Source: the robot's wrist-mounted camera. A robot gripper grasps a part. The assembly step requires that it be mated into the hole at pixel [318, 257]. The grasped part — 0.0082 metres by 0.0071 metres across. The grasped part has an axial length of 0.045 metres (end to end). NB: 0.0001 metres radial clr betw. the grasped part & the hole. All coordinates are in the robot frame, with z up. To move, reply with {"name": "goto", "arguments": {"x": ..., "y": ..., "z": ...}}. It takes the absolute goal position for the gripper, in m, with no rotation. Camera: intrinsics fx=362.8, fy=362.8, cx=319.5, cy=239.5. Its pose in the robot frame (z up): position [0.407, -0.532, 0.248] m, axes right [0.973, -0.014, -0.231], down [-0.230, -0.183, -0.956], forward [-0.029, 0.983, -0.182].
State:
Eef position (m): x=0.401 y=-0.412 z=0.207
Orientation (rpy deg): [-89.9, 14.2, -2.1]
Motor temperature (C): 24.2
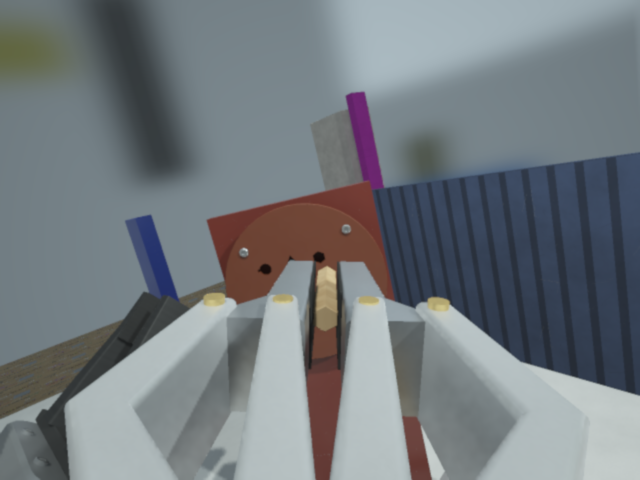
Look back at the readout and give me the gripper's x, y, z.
x=0.401 y=-0.412 z=0.207
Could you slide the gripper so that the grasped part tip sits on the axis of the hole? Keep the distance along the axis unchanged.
{"name": "goto", "arguments": {"x": 0.393, "y": -0.412, "z": 0.198}}
